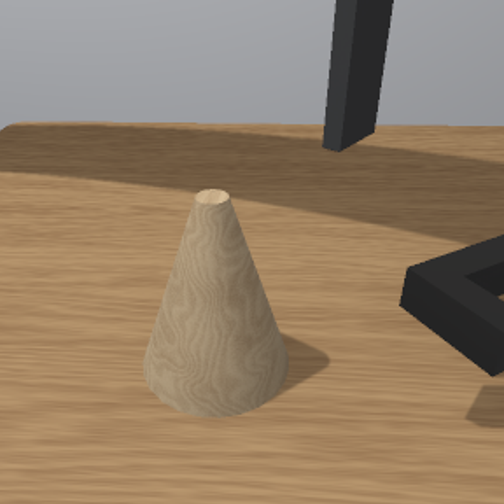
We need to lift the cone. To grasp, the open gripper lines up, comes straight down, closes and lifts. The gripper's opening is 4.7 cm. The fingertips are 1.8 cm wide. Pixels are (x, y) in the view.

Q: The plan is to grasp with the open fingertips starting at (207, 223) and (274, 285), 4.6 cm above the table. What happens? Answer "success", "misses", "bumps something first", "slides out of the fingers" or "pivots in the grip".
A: success
